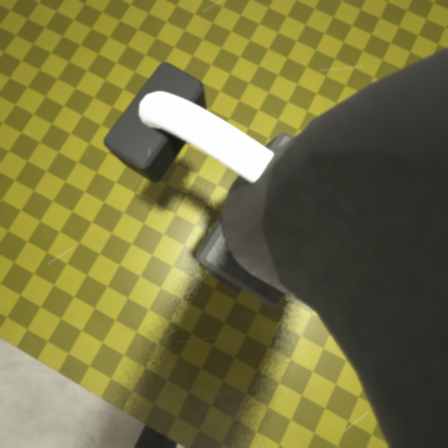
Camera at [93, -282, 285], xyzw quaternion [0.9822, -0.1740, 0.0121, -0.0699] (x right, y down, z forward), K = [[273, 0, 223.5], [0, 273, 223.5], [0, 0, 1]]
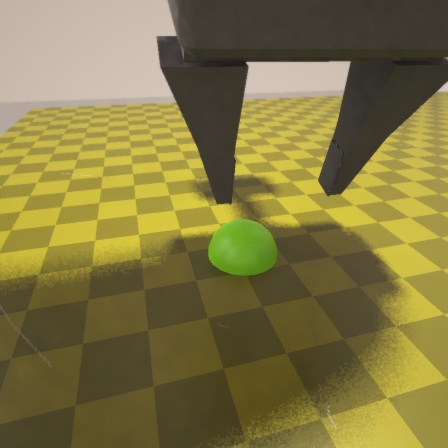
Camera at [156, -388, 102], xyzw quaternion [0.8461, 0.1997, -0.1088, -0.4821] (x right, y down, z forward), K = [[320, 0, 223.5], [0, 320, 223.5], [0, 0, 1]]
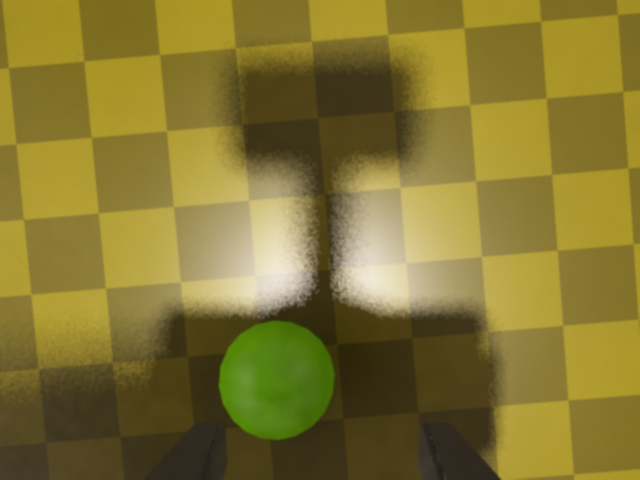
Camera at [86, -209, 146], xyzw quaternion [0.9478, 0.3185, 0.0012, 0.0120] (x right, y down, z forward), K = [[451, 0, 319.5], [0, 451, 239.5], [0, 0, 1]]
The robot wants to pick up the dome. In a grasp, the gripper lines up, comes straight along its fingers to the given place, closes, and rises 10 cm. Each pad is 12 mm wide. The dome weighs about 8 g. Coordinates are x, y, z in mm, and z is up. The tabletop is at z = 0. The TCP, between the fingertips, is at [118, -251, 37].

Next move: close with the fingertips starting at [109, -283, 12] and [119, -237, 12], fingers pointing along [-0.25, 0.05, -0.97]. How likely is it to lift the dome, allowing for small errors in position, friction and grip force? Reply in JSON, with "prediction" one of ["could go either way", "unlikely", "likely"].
{"prediction": "unlikely"}
